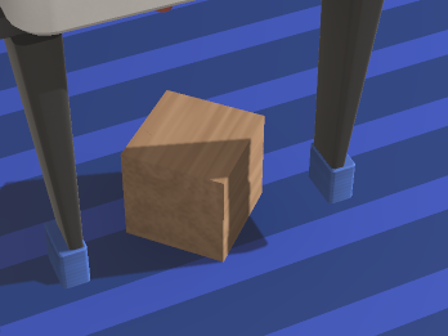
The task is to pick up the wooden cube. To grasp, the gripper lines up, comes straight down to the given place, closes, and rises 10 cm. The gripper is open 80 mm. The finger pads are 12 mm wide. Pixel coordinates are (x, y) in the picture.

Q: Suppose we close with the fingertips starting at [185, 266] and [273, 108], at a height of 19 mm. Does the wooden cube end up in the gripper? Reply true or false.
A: true
